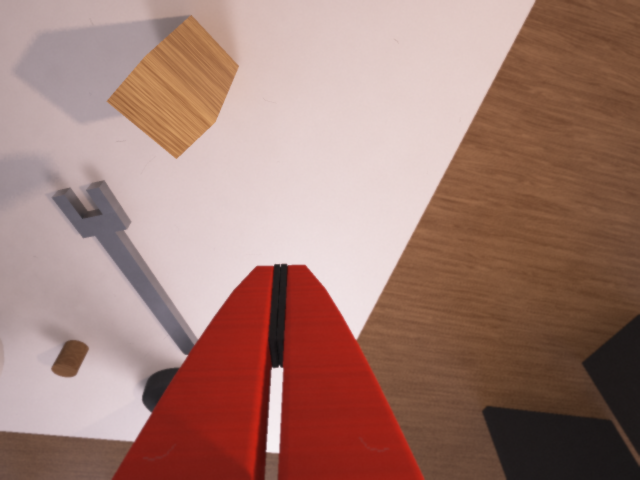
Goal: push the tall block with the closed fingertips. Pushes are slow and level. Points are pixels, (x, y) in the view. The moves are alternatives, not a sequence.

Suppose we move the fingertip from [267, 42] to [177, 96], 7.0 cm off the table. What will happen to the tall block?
It starts to tip over.

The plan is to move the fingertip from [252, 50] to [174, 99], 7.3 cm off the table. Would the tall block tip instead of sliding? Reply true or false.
true
